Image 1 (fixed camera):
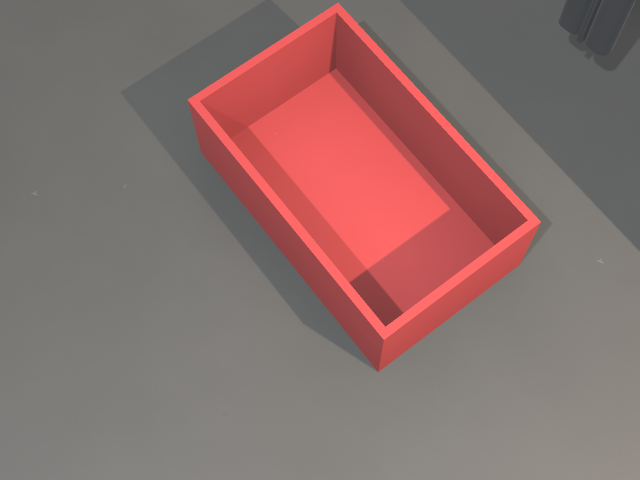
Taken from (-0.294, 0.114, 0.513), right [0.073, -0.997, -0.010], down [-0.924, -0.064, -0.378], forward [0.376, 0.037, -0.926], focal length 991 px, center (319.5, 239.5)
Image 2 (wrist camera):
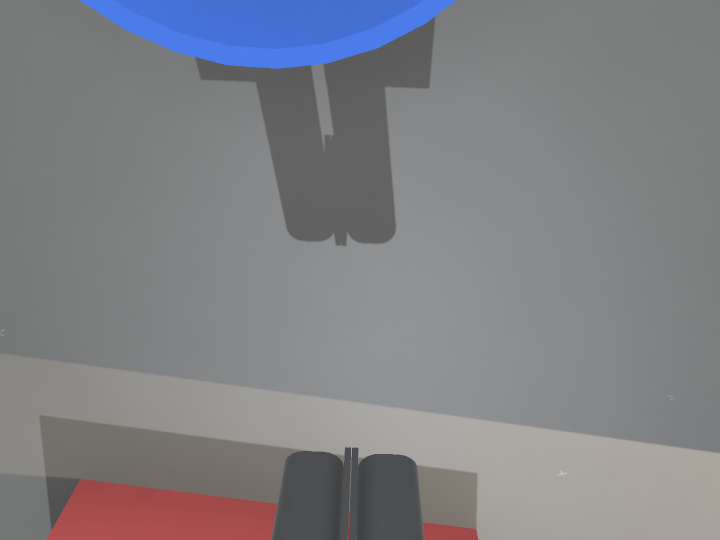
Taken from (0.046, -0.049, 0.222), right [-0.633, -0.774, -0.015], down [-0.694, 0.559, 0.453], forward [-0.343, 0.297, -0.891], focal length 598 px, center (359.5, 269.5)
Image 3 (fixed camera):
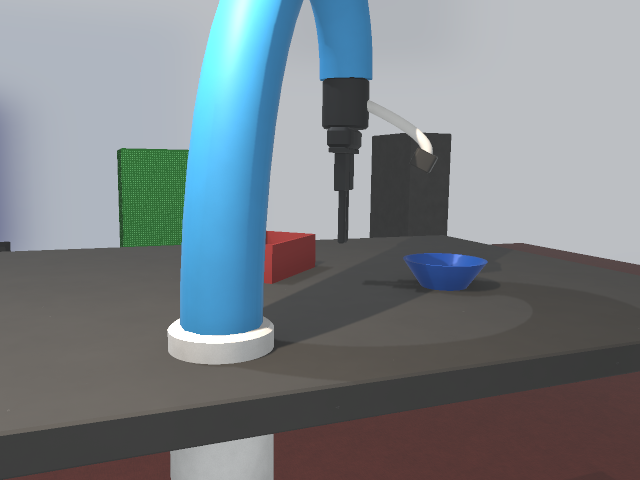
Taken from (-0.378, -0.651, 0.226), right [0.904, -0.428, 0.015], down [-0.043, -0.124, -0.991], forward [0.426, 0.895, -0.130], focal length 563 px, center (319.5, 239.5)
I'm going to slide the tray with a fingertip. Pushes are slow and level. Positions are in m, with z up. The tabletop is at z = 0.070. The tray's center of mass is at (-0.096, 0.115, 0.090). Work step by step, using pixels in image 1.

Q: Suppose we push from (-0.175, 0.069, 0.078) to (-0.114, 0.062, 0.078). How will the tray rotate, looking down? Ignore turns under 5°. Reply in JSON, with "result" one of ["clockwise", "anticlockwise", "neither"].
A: Center of mass: (357, 190)
Path: (448, 365) to (466, 243)
Looking along the push, its line passes 0.055 m right of the center of mass.
Pushing on the right turns it counterclockwise.
Answer: {"result": "anticlockwise"}
